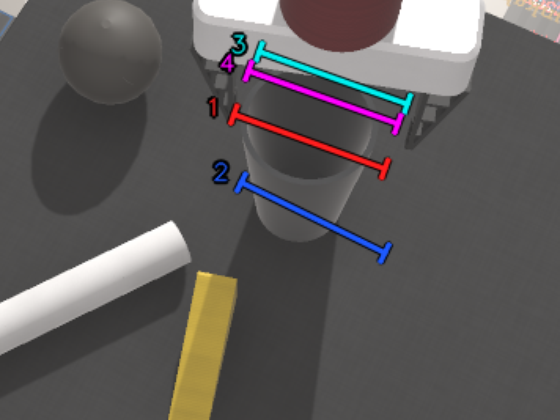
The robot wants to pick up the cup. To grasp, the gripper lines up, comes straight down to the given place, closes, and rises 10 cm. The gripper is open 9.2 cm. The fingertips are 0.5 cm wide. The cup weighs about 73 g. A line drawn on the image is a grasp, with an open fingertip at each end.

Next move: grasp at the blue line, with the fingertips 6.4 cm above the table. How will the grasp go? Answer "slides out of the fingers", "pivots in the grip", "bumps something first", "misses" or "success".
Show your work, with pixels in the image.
Open fingertips: [241, 182] and [384, 253]
Way in: a finger hits the cup at [245, 142].
Answer: bumps something first
